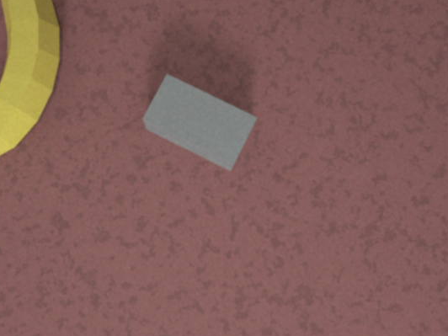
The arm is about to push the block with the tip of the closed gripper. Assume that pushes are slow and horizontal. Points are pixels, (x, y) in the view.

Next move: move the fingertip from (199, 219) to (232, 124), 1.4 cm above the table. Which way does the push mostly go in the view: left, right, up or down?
up

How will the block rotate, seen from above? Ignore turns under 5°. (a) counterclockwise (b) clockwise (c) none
a
